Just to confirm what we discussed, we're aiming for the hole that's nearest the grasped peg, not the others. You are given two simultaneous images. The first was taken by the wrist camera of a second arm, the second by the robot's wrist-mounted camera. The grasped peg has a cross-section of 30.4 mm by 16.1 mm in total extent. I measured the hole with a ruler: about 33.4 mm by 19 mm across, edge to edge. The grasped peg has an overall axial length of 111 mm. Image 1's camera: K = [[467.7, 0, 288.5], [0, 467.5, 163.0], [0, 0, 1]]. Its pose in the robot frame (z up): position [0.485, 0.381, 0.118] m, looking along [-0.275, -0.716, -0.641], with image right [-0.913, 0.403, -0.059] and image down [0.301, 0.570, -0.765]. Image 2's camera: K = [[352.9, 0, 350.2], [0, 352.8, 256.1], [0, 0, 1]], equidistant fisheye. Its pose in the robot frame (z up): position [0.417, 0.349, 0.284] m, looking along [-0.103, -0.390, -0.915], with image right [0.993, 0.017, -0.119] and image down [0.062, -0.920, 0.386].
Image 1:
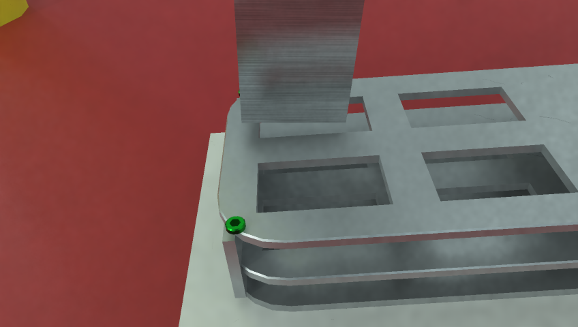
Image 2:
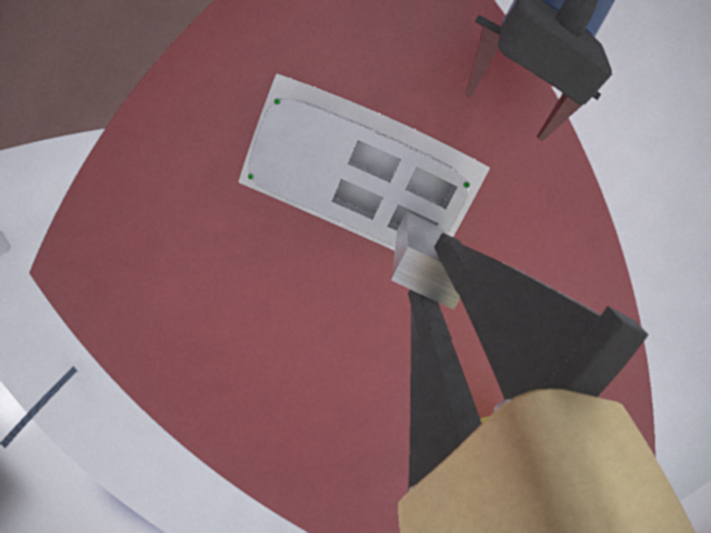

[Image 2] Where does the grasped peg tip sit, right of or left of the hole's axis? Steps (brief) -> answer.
Tip at (420, 230), hole at (412, 224)
Gap along the axis ≈ 4.5 mm
Pushed straight in, it lands at (420, 228)
Its miss has a component of 6.5 px right
Scale that way ≈ 1.35 px/mm
Offset = 6.5 / 1.35 = 4.8 mm
Answer: Right
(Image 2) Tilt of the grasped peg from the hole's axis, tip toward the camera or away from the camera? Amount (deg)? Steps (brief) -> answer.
Tip at (420, 230)
50 mm back along its center line: (424, 245)
If it were straight, that would be at (426, 257)
The difference has a component of 11.0 px toward the camera
At about 1.57 px/mm, that's 11.0 / 1.57 = 7.0 mm
Its tail end leans asin(7.0 / 50) = 8° that way, so its tip points away from the camera
Answer: Away, 8 degrees
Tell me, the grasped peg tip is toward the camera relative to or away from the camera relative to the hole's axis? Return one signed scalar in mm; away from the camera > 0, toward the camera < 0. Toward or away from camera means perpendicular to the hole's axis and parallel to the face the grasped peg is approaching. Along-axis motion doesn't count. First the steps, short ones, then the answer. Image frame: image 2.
Image 2: tip at (420, 230), hole at (412, 224)
Image 1: tip at (292, 105), hole at (313, 116)
Let g be the gap along the axis, d the offset away from image 2's camera, and s the offset to the right in image 2
s ≈ 4.8 mm
In image 2 it looks 4.7 mm out along the axis: 0.31 g + 0.95 d - 0.03 s = 4.7
In image 1 it looks 3.6 mm out along the axis: 0.83 g + 0.43 d - 0.36 s = 3.6
Solving: g = 4.5 mm, d = 3.6 mm
Answer: 3.6
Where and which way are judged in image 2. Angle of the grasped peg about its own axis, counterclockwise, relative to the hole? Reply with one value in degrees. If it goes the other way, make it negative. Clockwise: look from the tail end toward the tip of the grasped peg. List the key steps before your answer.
Across its tip, its midline runs from (401, 221) to (439, 239)
Matched to the hole, that would run from (401, 221) to (439, 239)
So it's rolled about 0°
Answer: 0
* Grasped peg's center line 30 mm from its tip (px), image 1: (296, 13)
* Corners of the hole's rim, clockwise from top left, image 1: (259, 103), (362, 96), (372, 130), (258, 138)
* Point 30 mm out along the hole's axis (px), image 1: (310, 23)
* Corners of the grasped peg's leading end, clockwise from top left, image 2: (406, 211), (444, 229), (434, 249), (396, 231)
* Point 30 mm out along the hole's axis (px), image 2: (415, 238)
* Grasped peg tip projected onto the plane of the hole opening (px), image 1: (293, 117)
